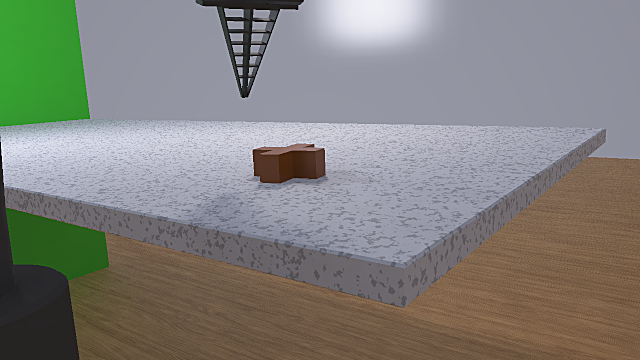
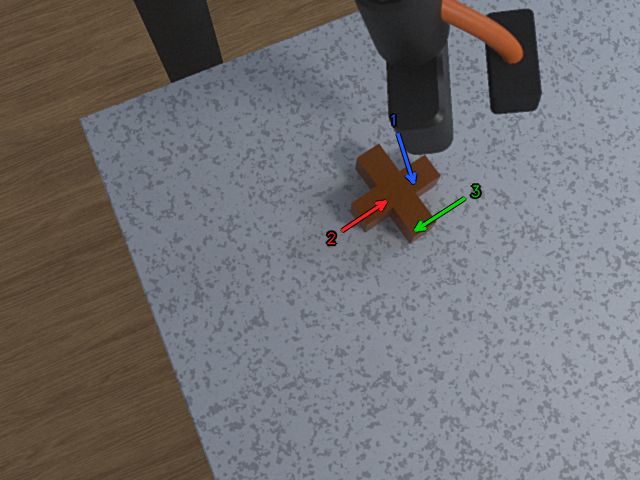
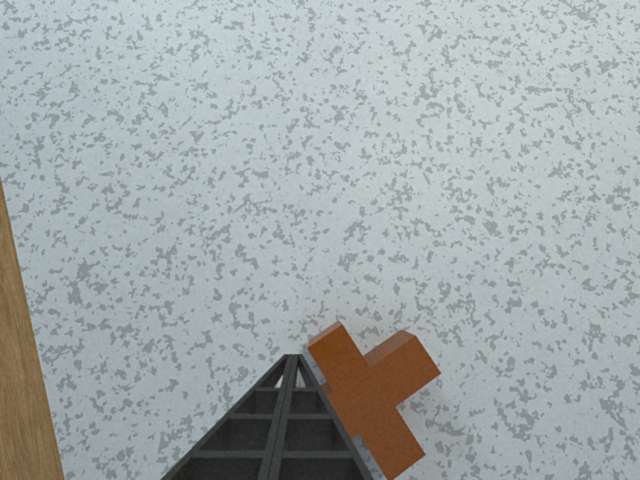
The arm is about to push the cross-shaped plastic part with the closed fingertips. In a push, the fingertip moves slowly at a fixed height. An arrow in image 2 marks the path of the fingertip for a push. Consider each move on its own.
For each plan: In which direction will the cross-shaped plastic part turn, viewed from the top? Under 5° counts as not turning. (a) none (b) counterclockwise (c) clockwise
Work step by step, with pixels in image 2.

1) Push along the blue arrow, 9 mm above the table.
Center of mass: [394, 194]
Path: [398, 134] to [413, 182]
Looking along the push, its line passes 23 mm left of the center of mass.
Pushing on the left turns it clockwise.
Answer: c

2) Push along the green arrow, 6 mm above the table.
Center of mass: [394, 194]
Path: [464, 198] to [416, 229]
Looking along the push, its line passes 40 mm left of the center of mass.
Pushing on the left turns it clockwise.
Answer: c
